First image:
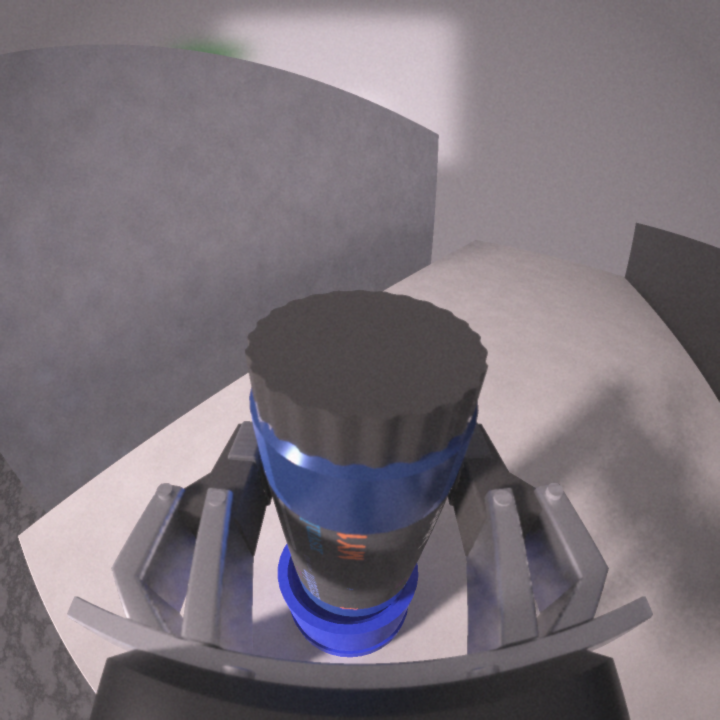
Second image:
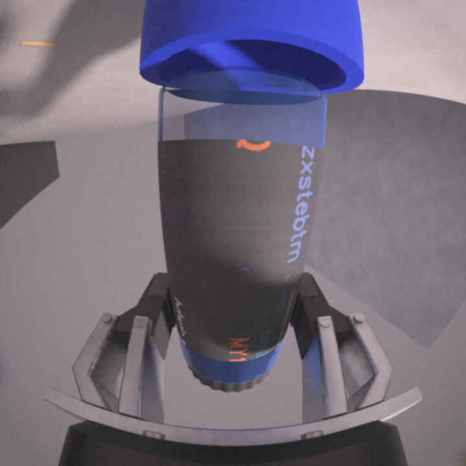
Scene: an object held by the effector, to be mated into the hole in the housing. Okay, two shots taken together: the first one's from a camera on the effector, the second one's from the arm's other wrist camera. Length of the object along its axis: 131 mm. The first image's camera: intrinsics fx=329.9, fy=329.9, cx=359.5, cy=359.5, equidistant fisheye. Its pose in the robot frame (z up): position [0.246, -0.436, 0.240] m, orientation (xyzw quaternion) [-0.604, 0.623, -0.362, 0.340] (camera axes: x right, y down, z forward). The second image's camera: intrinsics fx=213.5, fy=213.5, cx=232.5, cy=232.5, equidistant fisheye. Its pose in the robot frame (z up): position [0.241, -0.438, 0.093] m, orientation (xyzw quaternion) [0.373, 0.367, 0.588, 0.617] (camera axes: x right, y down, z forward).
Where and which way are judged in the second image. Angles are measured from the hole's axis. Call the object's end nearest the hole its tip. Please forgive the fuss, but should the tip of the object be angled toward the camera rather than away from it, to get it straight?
Yes
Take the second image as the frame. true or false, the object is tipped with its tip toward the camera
false
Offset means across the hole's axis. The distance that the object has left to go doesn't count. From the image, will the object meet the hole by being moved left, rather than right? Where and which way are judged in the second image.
No
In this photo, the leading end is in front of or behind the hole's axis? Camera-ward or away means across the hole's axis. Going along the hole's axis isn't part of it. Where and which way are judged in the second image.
in front
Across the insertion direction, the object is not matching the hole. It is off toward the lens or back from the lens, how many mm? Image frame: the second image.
Toward the lens, 2 mm.
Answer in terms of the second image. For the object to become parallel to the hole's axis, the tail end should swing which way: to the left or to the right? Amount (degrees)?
1 degree right
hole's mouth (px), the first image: (347, 569)
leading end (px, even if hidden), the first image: (353, 567)
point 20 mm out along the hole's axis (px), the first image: (347, 553)
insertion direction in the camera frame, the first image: [-0.01, 0.86, 0.51]
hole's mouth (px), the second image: (251, 75)
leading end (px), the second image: (243, 91)
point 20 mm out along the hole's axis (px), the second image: (250, 129)
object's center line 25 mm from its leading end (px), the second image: (239, 162)
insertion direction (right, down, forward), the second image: [0.01, -0.89, -0.45]
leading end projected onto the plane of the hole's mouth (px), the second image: (243, 73)
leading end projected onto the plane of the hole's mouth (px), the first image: (353, 571)
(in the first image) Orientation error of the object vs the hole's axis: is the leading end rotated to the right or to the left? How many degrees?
1 degree left
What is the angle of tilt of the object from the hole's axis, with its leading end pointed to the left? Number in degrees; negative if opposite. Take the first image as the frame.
+1
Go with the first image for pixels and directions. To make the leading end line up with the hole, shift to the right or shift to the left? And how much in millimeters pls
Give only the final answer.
3 mm left
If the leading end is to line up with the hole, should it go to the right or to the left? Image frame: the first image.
left
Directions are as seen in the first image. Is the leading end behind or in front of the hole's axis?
in front
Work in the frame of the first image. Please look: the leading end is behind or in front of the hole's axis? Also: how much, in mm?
2 mm in front
